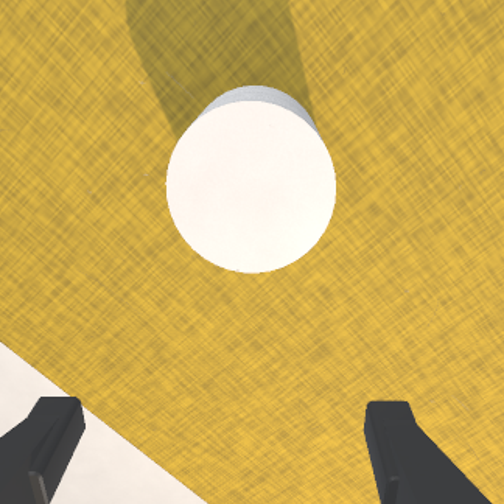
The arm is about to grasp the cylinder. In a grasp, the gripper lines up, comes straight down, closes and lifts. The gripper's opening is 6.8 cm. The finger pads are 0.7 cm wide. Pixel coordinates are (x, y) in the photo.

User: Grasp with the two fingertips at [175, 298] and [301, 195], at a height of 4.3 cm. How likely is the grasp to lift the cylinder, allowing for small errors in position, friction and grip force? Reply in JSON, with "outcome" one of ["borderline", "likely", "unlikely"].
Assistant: {"outcome": "unlikely"}
